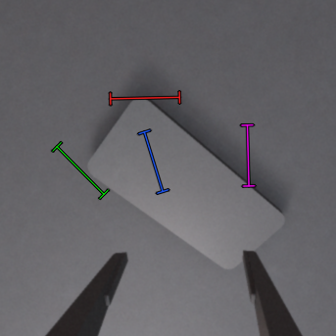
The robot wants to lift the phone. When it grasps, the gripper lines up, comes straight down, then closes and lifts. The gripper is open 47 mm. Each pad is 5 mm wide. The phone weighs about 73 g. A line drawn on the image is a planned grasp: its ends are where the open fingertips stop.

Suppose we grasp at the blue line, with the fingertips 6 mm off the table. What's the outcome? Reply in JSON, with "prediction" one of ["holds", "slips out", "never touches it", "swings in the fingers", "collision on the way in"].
{"prediction": "collision on the way in"}
